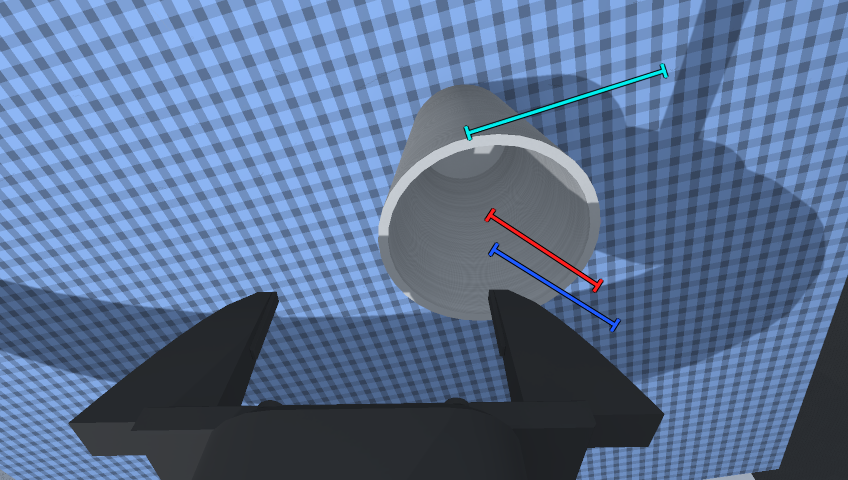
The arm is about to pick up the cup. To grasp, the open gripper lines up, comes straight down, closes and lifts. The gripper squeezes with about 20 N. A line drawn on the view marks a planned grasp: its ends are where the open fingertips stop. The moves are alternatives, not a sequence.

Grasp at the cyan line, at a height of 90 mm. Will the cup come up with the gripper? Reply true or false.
false

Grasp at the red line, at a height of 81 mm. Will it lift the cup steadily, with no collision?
Yes

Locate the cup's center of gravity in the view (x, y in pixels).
(471, 174)
